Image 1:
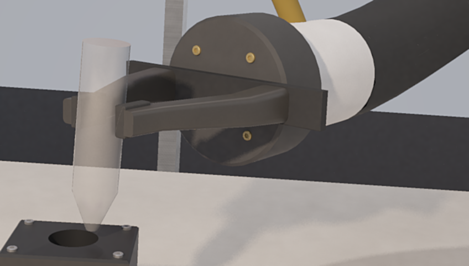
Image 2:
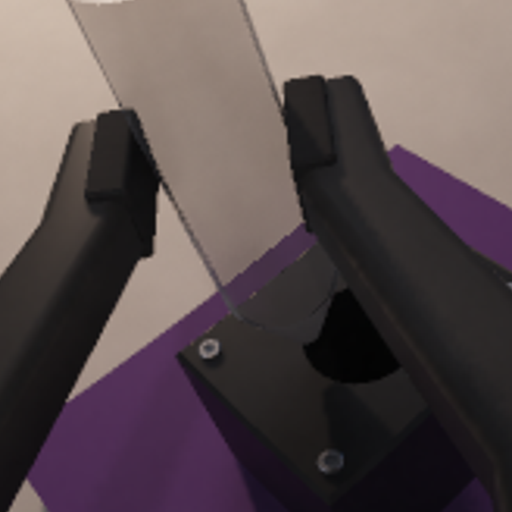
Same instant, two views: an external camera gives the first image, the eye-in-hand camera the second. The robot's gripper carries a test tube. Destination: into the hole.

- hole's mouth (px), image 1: (73, 238)
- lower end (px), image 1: (91, 229)
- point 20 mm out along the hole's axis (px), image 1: (74, 195)
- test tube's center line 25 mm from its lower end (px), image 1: (95, 175)
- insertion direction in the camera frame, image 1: [-0.07, 0.97, 0.24]
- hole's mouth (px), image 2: (360, 332)
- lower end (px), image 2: (306, 332)
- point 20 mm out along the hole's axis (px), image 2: (345, 271)
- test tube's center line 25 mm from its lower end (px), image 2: (269, 253)
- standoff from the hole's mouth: 6.3 mm
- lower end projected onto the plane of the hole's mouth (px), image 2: (312, 349)
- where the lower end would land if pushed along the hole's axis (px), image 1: (91, 242)
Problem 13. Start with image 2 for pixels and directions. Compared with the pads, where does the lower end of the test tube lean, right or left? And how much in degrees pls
right, 5°
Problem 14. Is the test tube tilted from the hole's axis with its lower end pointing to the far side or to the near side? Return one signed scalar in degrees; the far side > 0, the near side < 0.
0
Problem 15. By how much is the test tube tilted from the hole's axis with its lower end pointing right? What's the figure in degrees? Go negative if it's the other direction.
3
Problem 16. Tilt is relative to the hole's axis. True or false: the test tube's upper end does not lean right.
true
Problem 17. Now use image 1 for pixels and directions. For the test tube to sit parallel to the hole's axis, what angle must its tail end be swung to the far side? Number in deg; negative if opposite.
2
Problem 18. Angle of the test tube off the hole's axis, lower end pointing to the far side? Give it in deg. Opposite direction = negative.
2
